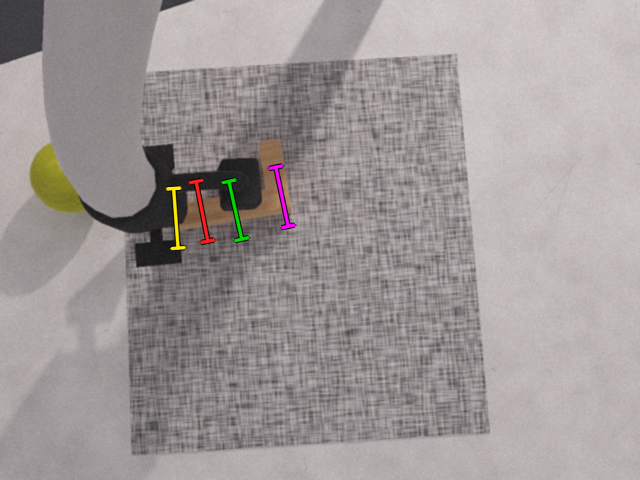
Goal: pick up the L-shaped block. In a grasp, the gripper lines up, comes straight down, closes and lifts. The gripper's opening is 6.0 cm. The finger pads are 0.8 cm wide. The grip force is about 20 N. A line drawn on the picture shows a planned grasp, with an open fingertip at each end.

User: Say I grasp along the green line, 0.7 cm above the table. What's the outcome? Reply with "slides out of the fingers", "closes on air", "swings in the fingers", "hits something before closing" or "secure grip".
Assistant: secure grip
